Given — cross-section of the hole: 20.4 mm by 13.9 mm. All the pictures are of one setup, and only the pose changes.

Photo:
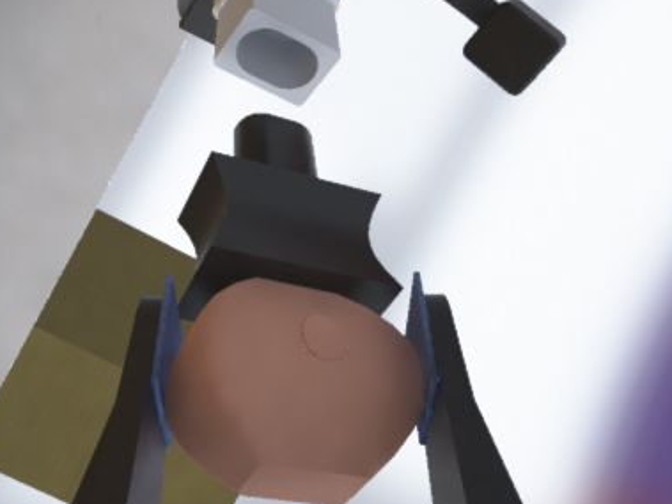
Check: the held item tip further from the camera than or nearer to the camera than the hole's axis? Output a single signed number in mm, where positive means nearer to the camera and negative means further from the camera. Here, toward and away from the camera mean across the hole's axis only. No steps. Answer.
-6.8
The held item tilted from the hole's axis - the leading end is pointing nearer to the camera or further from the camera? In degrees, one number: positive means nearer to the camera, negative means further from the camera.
+2
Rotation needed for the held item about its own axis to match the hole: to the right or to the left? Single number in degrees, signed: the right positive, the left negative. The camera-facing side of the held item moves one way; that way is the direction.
+9
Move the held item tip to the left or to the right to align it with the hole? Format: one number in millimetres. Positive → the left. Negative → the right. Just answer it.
-1.2
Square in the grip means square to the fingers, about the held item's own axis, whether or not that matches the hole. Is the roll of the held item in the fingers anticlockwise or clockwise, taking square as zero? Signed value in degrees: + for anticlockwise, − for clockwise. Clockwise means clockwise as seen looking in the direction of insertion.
-24

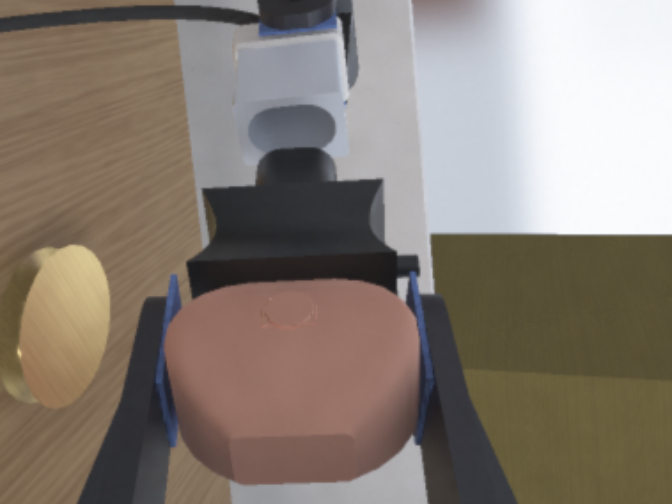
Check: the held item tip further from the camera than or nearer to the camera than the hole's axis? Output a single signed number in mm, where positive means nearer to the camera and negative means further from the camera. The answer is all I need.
-5.5
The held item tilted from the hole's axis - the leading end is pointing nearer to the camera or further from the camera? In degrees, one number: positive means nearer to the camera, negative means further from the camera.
-9
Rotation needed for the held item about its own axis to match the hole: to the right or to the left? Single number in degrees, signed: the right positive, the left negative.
-3
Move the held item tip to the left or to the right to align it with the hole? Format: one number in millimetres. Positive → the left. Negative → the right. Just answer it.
+0.9
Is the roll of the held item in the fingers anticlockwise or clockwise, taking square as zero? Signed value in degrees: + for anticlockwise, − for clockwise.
+4

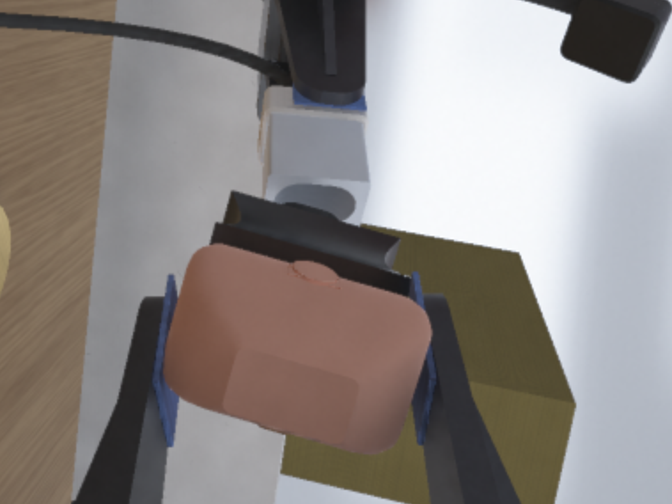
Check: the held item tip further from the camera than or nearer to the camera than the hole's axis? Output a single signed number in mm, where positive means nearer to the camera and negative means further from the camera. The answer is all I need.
+4.1
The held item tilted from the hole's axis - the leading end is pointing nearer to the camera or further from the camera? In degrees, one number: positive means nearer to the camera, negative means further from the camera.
-32
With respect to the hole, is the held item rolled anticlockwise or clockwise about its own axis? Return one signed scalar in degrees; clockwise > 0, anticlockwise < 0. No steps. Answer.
+7
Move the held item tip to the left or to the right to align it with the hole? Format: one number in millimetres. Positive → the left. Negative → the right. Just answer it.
-2.5
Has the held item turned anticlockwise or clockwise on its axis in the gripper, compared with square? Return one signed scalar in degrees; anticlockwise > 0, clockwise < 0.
-16

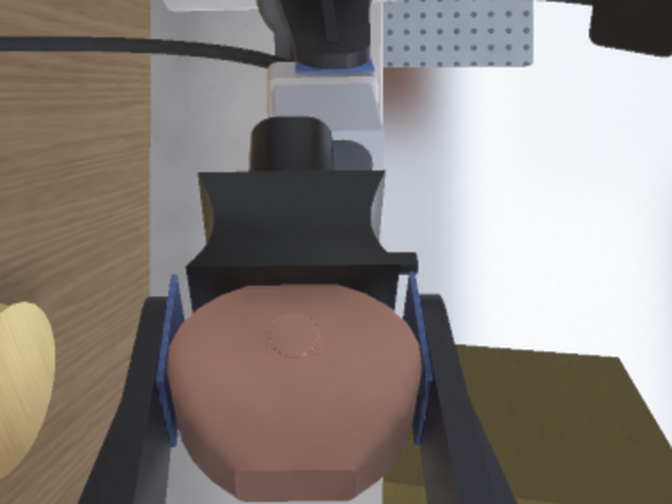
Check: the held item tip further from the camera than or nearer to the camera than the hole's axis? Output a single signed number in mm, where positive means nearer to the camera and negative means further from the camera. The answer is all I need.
+9.6
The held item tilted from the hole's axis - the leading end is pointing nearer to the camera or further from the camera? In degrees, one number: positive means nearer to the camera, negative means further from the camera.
+10
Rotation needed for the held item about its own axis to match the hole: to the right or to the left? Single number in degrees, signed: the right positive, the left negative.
0
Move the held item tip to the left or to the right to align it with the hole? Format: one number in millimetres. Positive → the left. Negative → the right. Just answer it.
-7.7
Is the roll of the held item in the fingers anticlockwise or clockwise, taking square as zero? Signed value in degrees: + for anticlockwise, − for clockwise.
0

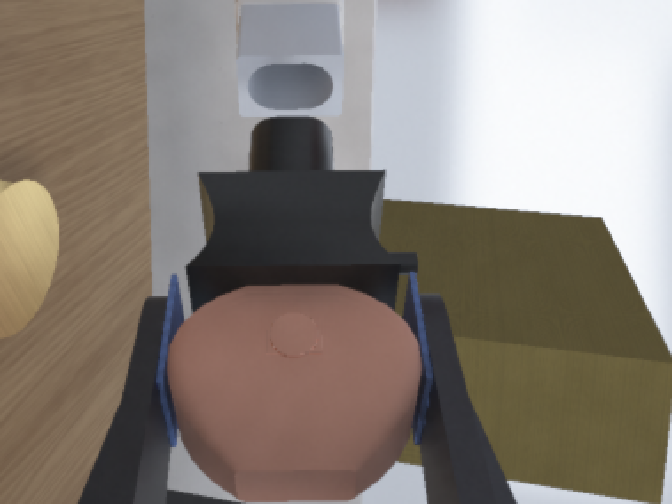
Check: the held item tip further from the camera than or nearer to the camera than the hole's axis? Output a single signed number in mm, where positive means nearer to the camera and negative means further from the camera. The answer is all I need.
0.0
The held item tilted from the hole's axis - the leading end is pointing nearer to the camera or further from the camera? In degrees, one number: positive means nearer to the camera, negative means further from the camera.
0
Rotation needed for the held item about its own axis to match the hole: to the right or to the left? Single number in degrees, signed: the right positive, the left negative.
0
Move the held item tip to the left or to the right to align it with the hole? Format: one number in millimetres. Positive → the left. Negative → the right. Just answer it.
0.0
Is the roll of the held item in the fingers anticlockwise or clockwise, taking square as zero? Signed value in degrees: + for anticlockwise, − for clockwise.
0

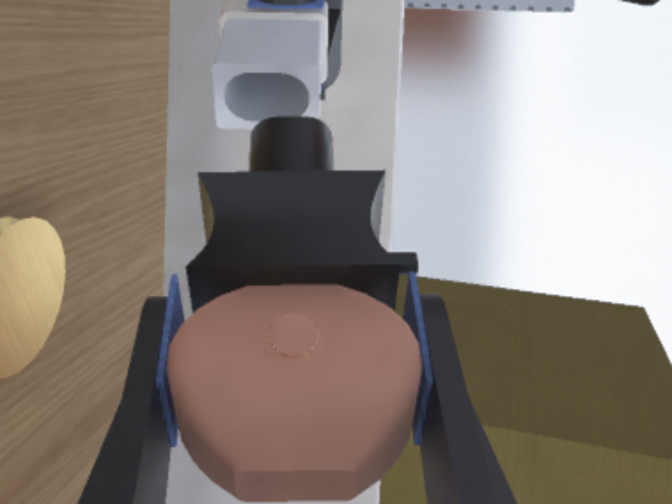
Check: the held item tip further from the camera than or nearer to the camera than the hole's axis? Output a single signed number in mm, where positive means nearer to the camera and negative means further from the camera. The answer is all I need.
+0.7
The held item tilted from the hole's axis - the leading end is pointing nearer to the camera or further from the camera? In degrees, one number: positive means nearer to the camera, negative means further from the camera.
+5
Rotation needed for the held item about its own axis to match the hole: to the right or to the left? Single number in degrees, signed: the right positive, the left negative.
0
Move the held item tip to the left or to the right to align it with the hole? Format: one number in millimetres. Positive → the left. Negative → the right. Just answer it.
+6.6
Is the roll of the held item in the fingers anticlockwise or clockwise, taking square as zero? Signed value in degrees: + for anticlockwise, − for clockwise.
0

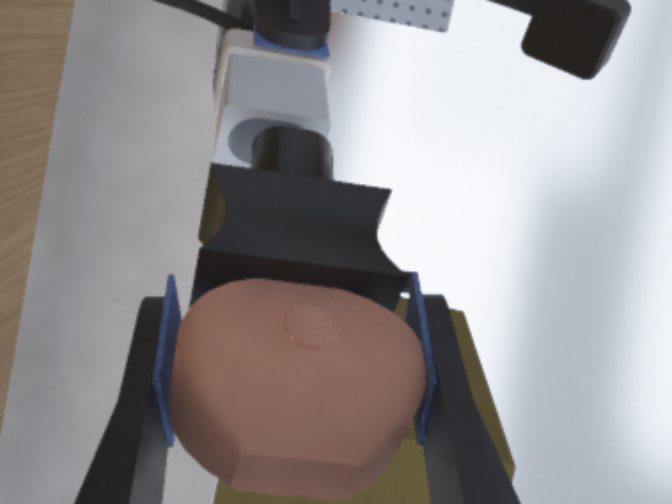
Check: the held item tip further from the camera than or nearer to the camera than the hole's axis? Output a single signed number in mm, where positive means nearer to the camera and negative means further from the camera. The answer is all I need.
+5.1
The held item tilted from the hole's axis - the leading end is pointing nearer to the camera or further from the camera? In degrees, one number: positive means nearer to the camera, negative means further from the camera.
0
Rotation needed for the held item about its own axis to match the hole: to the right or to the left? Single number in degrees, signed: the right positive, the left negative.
+1
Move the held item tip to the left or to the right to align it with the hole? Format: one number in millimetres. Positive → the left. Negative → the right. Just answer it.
+4.8
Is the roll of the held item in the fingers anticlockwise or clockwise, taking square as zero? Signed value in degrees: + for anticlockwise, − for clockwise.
-12

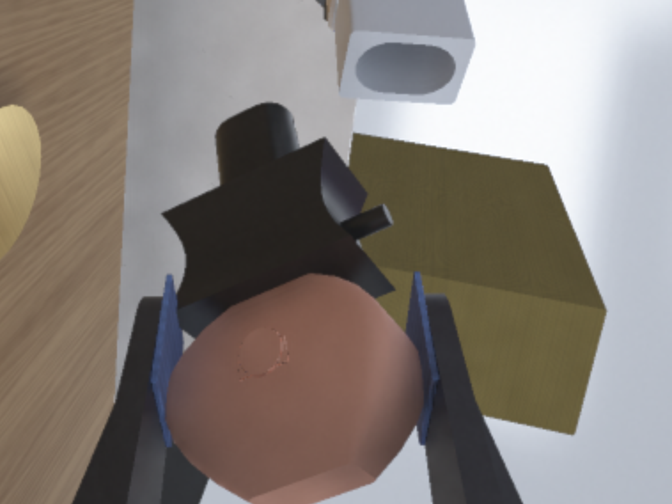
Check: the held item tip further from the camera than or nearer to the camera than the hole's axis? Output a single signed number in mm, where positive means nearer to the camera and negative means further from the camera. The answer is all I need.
-13.1
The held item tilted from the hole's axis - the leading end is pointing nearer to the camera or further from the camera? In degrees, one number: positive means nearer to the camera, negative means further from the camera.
-1
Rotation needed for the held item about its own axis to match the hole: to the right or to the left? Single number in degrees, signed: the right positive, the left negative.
+33
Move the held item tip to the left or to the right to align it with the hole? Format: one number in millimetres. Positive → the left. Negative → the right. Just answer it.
-32.3
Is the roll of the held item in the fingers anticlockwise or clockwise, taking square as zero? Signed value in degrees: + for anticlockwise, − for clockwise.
+27
